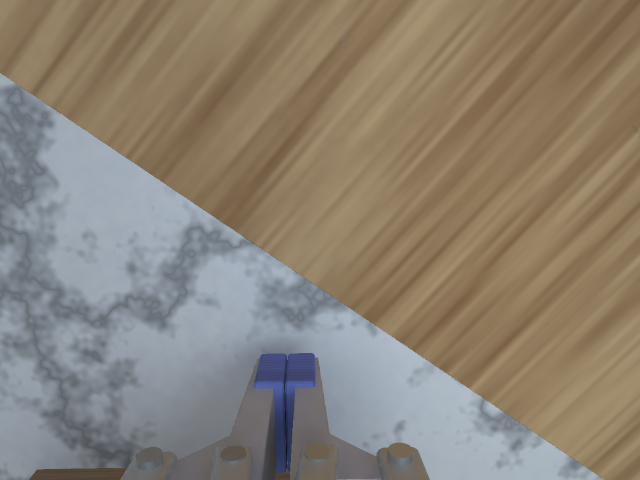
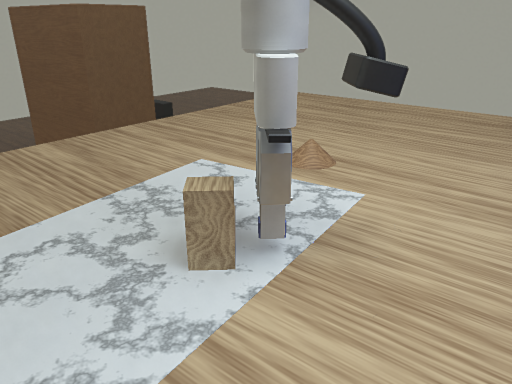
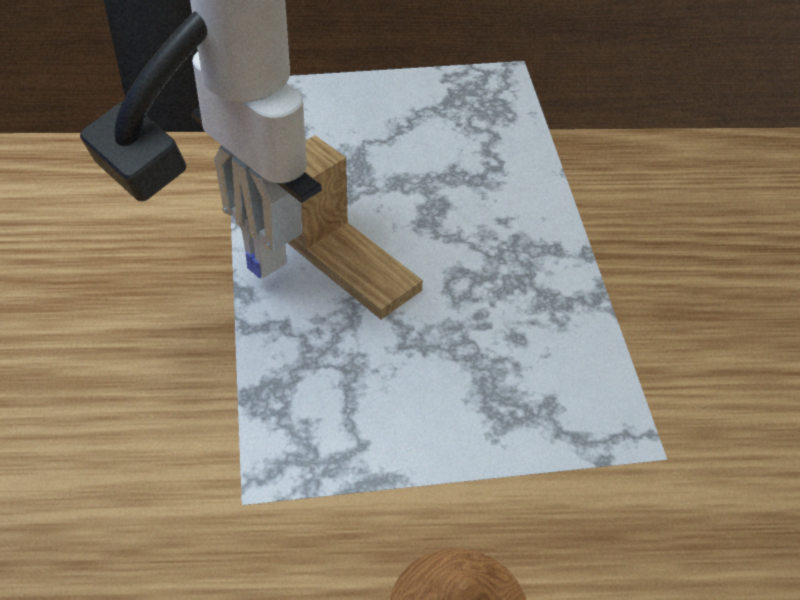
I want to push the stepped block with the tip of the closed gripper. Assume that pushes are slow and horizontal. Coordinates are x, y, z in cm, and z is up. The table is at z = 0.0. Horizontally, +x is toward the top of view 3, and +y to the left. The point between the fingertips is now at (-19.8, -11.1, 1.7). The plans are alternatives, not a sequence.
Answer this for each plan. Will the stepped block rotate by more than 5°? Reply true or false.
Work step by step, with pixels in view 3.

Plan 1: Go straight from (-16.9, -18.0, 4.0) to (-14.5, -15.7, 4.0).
Center of mass: (324, 216)
Path: (366, 213) to (335, 189)
Looking along the push, its line passes 1.6 cm right of the center of mass.
Pushing on the right turns it counterclockwise.
Answer: true

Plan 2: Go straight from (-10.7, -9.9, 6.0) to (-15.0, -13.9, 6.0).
Center of mass: (324, 216)
Path: (256, 132) to (308, 172)
The line of the push goes through the center of mass.
That leaves almost no lever to turn it.
Answer: false

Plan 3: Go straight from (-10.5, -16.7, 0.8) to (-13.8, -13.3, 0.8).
Center of mass: (324, 216)
Path: (352, 185) to (304, 214)
Looking along the push, its line passes 2.8 cm right of the center of mass.
Pushing on the right turns it counterclockwise.
Answer: true
